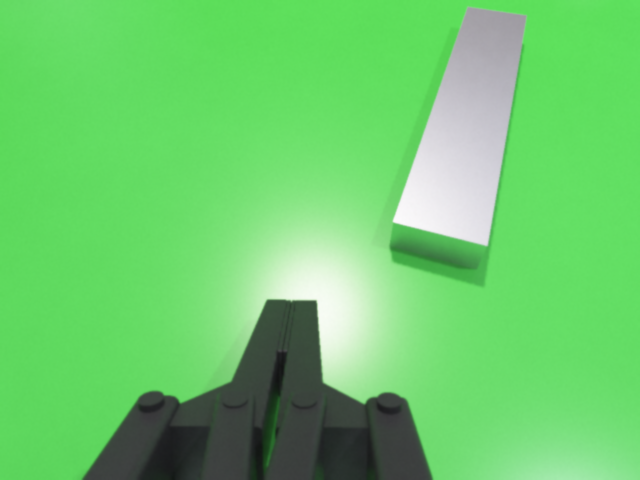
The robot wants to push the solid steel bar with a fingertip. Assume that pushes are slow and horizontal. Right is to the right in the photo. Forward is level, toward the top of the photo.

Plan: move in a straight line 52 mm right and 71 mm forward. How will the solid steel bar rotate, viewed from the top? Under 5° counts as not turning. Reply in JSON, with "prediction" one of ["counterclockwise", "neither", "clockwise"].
{"prediction": "counterclockwise"}
